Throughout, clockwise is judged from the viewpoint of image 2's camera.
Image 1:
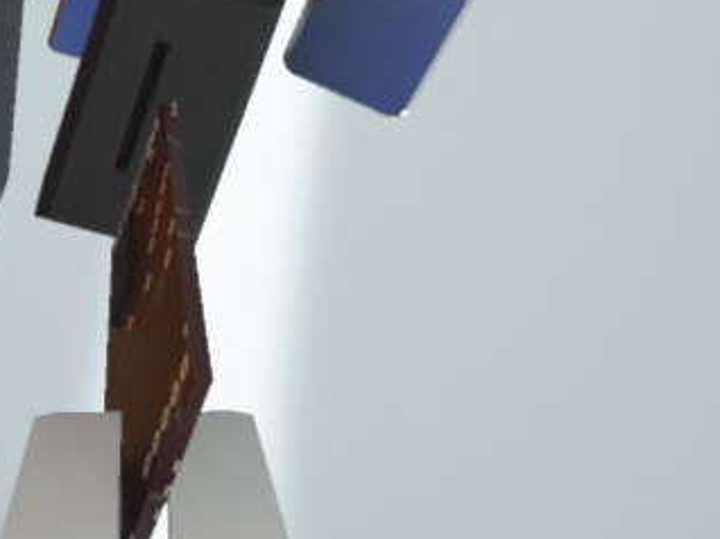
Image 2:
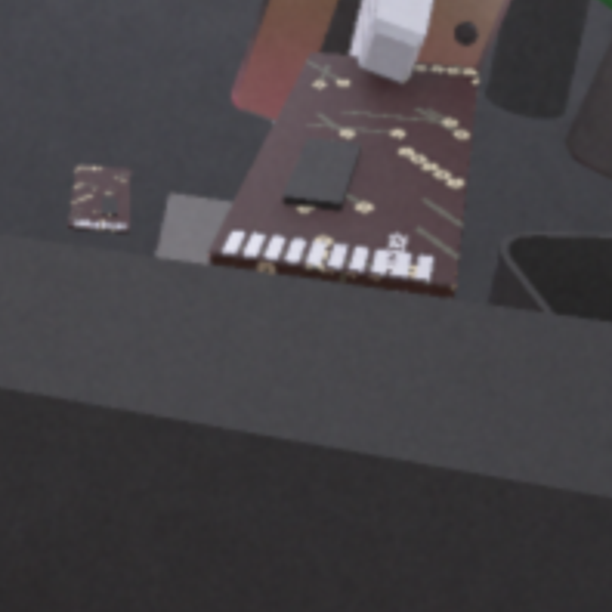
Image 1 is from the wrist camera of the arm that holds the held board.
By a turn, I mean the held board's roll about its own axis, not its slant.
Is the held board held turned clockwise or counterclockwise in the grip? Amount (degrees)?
18 degrees counterclockwise
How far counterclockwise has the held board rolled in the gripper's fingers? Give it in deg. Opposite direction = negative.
+18
